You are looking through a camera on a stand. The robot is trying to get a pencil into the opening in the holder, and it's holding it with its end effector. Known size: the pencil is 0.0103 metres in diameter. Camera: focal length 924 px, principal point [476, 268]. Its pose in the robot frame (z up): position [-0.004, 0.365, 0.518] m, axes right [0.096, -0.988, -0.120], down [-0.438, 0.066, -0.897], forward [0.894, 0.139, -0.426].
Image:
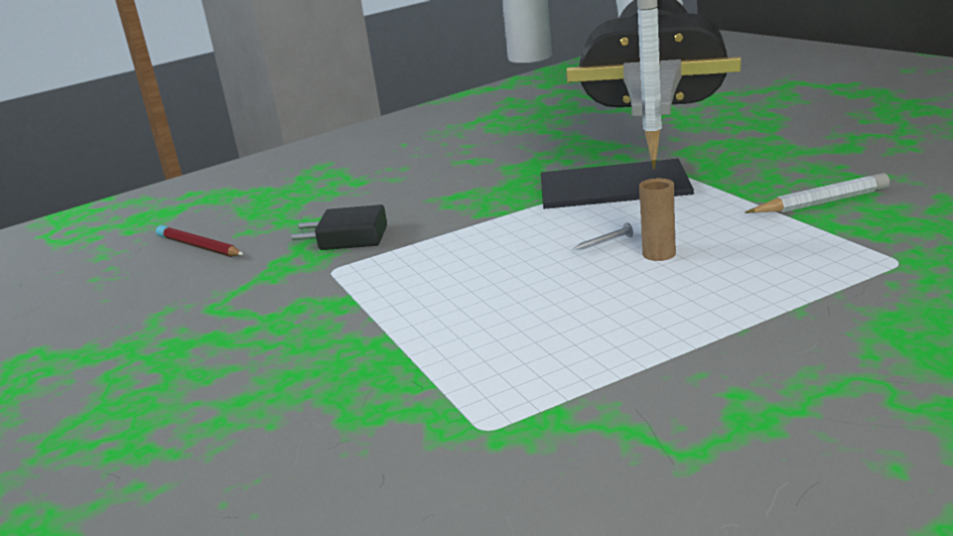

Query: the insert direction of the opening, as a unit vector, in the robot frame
[0.00, 0.00, -1.00]
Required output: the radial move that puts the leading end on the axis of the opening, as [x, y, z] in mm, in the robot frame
[-0.1, -1.0, 0.0]
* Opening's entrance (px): [656, 184]
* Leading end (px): [654, 169]
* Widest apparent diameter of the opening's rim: 25 px
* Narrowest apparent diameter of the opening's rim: 9 px
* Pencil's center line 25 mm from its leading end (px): [652, 127]
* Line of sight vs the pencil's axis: 69°
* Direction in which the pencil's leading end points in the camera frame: [0.12, 0.89, 0.43]
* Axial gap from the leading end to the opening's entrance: 9.5 mm
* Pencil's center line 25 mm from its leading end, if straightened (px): [652, 127]
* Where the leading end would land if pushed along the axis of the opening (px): [654, 184]
